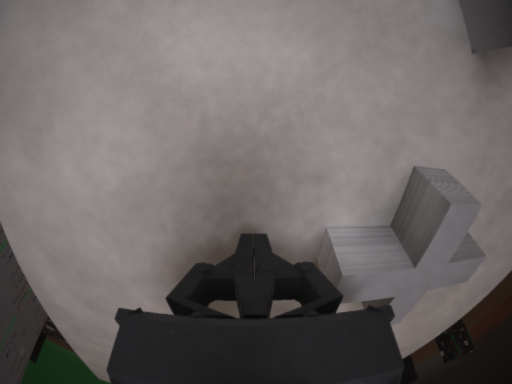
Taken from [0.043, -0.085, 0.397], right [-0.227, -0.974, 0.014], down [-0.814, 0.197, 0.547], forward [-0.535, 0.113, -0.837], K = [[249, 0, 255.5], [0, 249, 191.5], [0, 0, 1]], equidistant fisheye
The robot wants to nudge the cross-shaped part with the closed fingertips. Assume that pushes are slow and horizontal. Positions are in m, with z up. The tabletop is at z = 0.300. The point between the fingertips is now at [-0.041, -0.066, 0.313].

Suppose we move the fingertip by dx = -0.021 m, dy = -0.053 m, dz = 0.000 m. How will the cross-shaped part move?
It slides along with almost no turn.

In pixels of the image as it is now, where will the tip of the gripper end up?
[358, 253]

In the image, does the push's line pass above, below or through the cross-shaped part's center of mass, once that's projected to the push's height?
Through it
